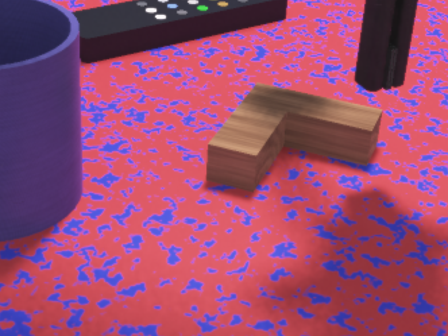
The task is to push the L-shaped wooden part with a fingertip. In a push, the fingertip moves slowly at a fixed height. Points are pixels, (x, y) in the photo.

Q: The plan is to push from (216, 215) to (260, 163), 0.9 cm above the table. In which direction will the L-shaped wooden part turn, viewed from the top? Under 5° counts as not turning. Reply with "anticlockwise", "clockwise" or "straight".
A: straight
